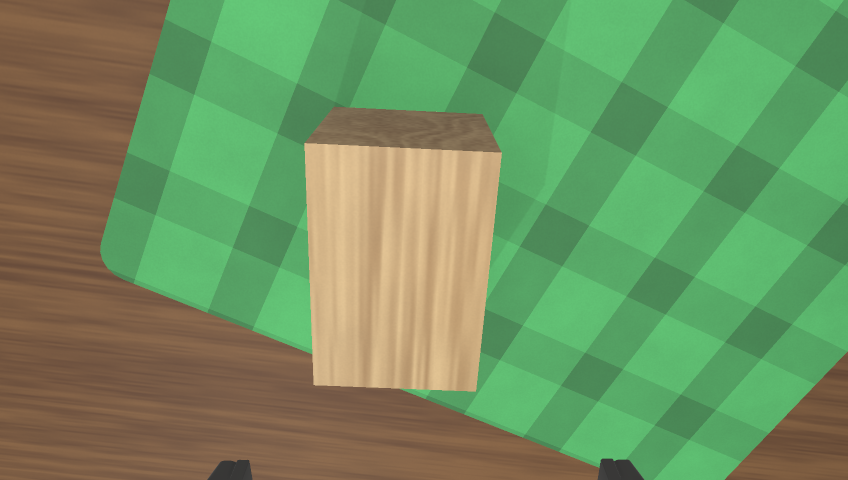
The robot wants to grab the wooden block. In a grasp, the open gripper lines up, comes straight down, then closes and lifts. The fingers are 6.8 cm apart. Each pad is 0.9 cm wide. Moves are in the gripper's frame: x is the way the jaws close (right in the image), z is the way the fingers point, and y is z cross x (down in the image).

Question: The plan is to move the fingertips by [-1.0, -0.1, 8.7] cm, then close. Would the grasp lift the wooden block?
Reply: Yes

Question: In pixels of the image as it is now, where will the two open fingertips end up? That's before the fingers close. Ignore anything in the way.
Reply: [295, 270] and [496, 269]
